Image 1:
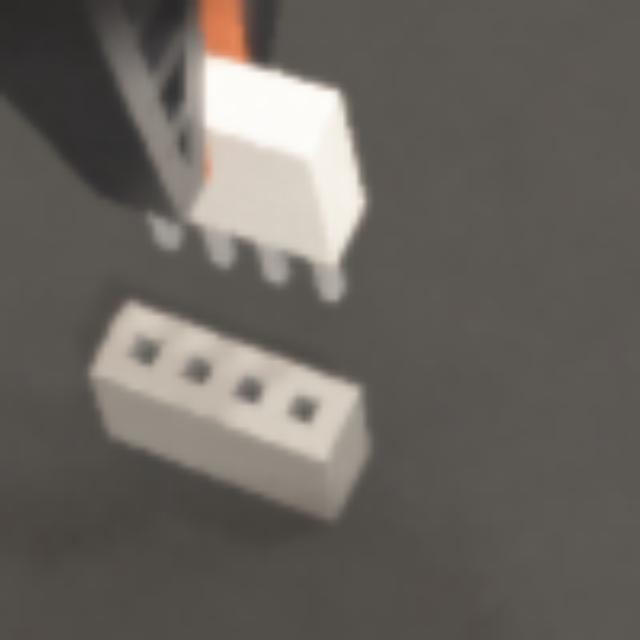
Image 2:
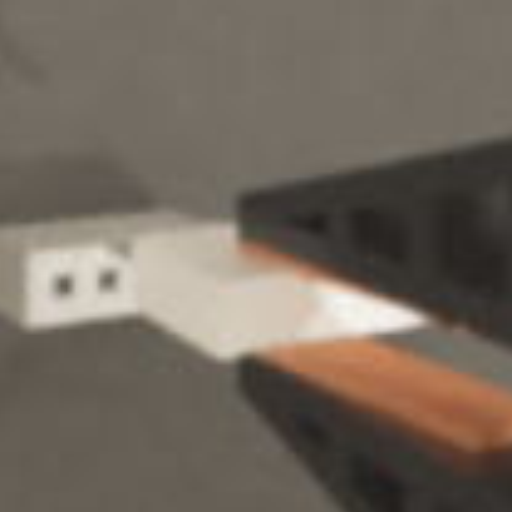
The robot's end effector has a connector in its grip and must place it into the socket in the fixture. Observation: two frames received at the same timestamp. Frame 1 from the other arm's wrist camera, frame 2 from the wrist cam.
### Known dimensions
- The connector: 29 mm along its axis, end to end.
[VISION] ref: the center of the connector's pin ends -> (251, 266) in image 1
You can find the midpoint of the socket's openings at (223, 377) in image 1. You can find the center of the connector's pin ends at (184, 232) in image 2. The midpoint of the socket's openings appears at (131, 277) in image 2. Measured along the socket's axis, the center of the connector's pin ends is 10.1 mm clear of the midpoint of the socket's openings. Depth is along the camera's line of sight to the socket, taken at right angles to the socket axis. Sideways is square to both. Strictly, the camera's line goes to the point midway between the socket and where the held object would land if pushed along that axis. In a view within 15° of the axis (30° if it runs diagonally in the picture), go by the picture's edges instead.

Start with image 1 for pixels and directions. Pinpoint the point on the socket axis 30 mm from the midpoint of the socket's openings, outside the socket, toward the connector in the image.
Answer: (185, 207)
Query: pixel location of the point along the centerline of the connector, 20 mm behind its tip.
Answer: (213, 144)
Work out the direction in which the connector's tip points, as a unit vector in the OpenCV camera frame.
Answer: [0.06, 0.48, 0.88]
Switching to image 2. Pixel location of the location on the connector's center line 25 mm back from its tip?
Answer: (312, 291)
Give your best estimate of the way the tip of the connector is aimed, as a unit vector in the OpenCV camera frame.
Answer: [-0.50, -0.09, 0.86]
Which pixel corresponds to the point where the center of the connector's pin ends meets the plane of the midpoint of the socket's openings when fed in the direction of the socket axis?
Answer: (137, 216)
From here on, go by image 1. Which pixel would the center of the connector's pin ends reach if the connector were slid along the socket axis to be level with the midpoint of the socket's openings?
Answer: (261, 320)
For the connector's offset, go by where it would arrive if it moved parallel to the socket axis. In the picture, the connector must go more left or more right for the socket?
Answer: More left
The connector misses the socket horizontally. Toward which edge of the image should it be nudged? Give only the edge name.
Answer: left
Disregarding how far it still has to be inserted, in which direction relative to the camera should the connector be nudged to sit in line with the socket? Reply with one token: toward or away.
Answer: toward
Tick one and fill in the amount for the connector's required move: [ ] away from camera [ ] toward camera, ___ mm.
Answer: Toward camera, 5 mm
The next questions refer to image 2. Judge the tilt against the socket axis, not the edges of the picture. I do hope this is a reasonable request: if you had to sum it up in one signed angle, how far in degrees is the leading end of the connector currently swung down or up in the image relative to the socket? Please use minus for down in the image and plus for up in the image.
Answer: +2°
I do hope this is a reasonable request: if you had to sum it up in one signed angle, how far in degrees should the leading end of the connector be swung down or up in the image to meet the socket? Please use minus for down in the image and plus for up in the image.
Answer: -2°
